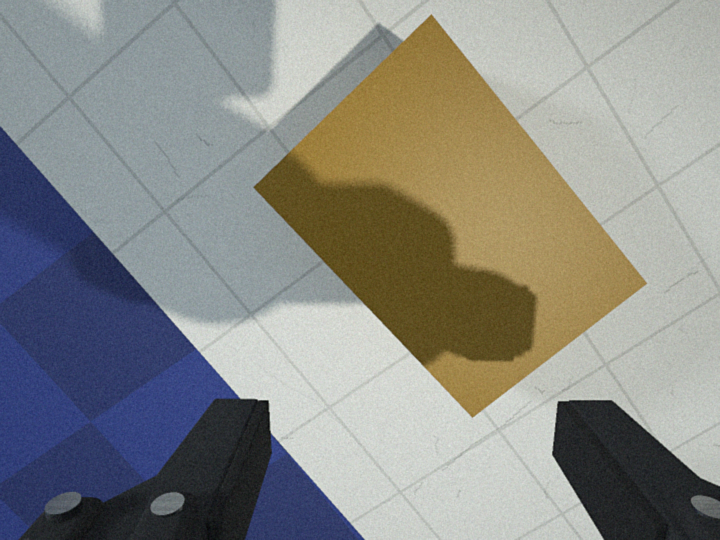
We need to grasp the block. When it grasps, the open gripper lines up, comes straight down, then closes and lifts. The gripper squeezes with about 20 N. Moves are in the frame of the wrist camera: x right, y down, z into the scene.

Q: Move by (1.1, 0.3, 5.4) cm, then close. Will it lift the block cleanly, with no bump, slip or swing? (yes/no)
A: no

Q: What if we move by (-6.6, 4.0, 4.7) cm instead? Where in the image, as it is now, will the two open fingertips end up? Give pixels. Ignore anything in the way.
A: (90, 505) and (285, 506)

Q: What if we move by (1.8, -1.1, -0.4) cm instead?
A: (353, 380) and (649, 381)
